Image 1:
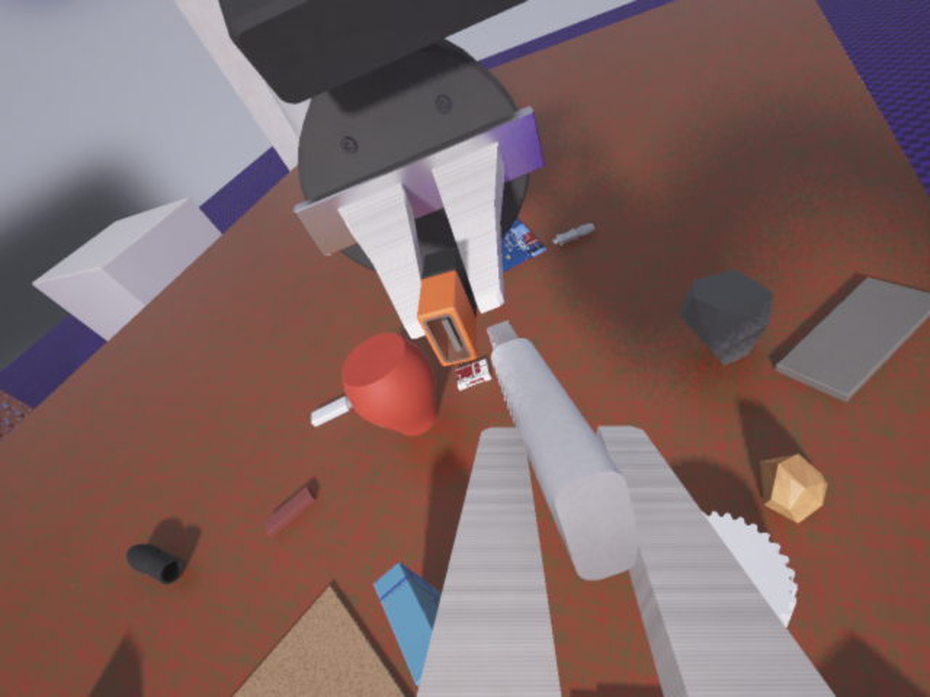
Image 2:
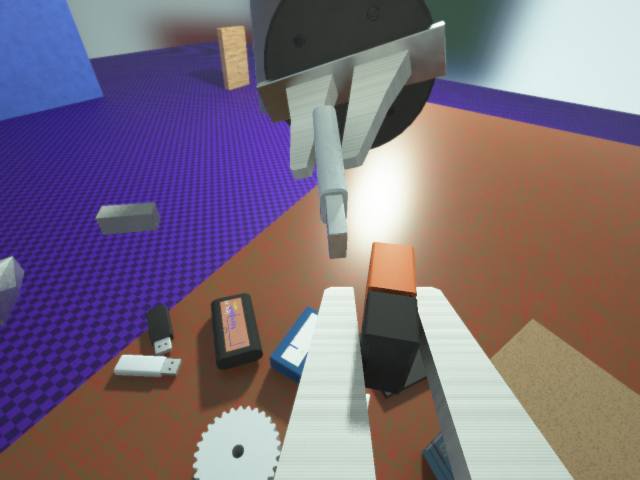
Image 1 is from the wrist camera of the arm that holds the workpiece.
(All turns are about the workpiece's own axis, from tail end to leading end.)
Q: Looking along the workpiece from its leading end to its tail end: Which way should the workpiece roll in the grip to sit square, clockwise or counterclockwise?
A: counterclockwise

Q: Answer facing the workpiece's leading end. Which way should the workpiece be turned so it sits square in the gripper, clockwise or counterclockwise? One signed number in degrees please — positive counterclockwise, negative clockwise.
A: 18

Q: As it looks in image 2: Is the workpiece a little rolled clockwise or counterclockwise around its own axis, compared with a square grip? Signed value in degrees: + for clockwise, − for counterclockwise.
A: 18

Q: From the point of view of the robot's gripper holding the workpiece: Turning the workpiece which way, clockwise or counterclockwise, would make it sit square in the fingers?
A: clockwise
